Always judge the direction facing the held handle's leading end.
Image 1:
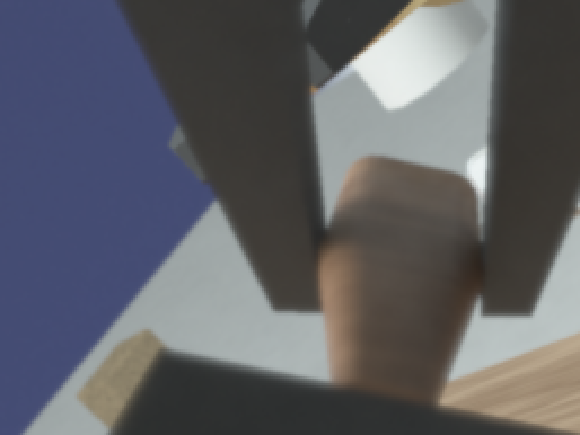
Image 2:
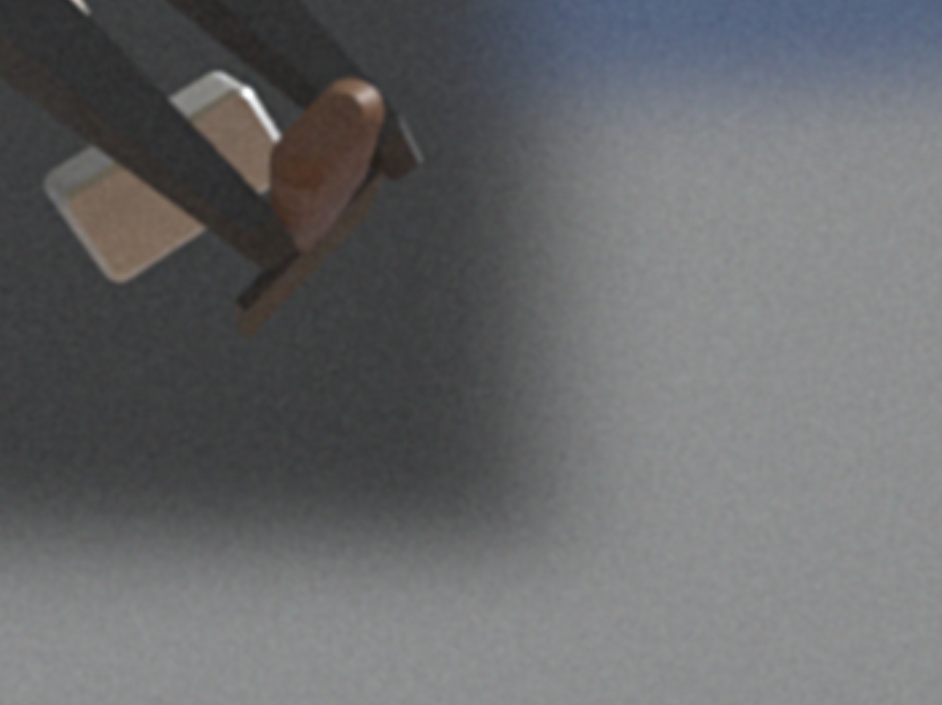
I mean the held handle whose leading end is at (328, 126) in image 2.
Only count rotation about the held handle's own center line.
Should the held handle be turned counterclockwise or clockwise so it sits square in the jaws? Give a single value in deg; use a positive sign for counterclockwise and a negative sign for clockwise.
-11.1

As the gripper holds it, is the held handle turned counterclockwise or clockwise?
counterclockwise
